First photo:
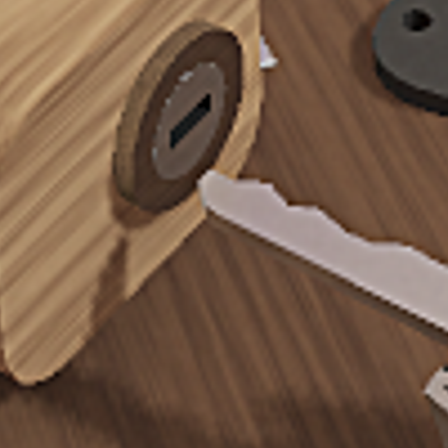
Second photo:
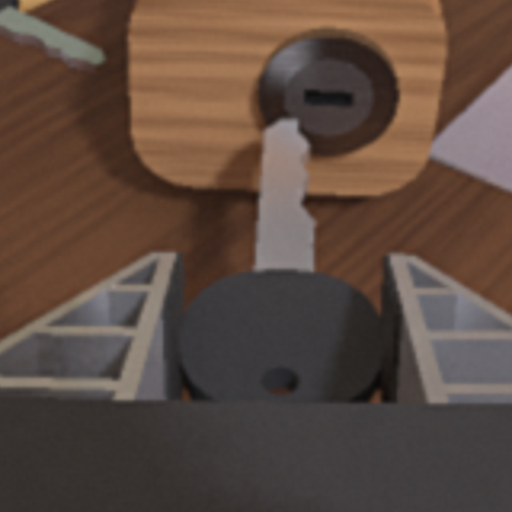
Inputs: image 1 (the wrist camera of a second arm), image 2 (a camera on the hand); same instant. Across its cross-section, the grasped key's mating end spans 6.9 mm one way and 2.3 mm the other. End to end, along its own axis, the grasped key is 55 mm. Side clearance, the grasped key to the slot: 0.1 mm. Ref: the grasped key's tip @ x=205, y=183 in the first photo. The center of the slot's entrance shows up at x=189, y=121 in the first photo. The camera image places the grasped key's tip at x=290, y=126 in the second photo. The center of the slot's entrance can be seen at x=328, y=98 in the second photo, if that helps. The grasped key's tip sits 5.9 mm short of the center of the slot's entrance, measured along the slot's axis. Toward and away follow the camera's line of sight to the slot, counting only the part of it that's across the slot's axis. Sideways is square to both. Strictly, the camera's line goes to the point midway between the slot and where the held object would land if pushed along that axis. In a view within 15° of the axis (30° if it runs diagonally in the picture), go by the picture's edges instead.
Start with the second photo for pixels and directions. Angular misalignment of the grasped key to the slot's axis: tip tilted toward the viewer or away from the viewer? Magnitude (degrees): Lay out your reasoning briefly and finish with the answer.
If it were straight, the grasped key would be seen about 33° from end-on
It's seen about 33° from end-on
Its tail end leans 33 - 33 = 0°
=> 0°

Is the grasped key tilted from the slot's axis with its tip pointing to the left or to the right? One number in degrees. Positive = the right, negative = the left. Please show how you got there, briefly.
Tip at x=290, y=126
50 mm back along its center line: x=280, y=390
If it were straight, that would be at x=285, y=390
The difference has a component of 4.9 px to the left
At about 9.55 px/mm, that's 4.9 / 9.55 = 0.5 mm
Its tail end leans asin(0.5 / 50) = 1° that way, so its tip points to the right
=> 1
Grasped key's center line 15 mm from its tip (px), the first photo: x=324, y=243
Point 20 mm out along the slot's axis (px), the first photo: x=347, y=196
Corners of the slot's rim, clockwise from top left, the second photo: x=304, y=89, x=354, y=92, x=352, y=107, x=303, y=104
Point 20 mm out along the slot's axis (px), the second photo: x=331, y=179
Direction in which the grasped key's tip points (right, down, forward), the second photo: [0.03, -0.64, 0.77]
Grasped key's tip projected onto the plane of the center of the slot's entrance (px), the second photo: x=290, y=104
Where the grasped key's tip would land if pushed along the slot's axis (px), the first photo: x=160, y=161

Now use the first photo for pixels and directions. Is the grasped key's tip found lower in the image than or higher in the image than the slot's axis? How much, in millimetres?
5.0 mm lower

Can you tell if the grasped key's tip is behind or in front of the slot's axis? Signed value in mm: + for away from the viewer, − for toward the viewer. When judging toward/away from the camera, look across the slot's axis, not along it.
-2.4

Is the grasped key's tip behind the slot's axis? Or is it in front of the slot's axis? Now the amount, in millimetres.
2.4 mm in front
